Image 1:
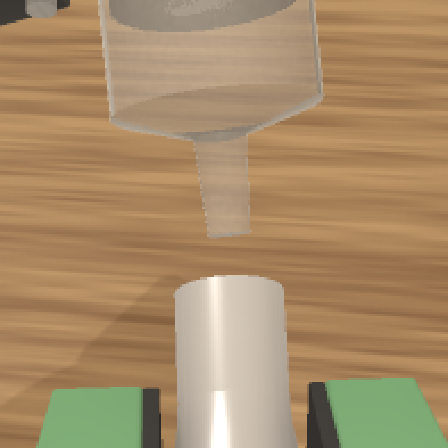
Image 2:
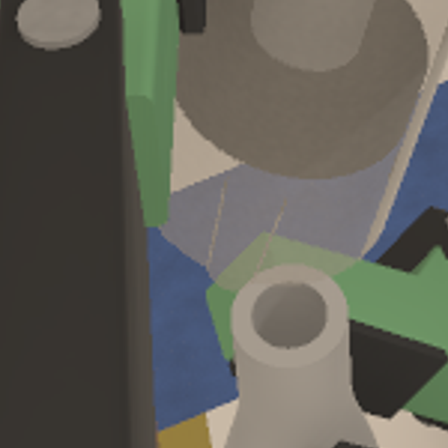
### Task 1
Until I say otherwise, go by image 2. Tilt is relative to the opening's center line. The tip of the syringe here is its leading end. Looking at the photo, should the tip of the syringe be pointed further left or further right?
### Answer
It should be pointed further right.

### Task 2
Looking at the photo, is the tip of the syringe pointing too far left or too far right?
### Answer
It's pointing too far left.

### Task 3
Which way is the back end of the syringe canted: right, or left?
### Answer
It's canted right.

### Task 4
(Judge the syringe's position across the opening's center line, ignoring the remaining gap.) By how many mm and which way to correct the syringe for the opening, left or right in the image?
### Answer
5.2 mm right

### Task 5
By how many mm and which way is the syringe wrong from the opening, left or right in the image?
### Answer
5.2 mm left

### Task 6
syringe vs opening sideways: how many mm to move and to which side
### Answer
5.2 mm, right
